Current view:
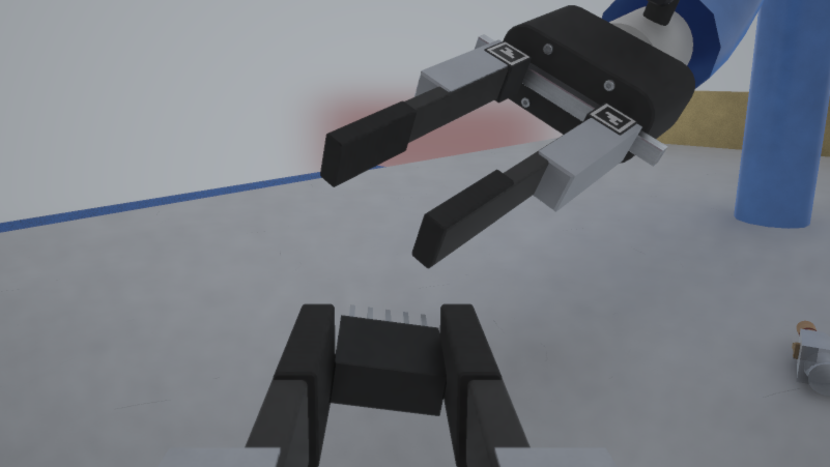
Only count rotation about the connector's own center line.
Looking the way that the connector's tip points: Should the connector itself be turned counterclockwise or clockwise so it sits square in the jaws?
Counterclockwise
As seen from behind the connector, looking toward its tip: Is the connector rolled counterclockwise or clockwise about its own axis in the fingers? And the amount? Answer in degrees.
9° clockwise
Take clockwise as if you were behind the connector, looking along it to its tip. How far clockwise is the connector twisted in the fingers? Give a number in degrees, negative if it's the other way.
9
